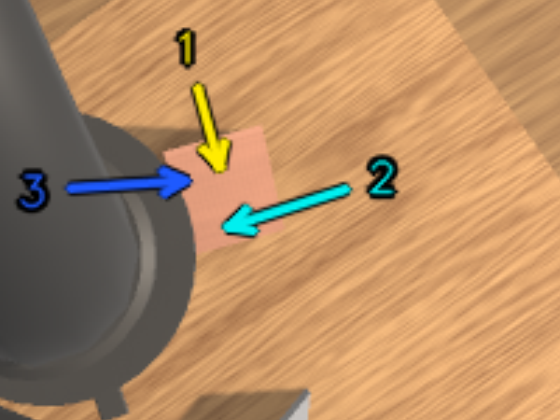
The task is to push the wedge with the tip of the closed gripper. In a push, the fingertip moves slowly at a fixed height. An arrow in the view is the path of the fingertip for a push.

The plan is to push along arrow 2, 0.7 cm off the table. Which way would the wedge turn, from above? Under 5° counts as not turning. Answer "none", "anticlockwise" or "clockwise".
clockwise
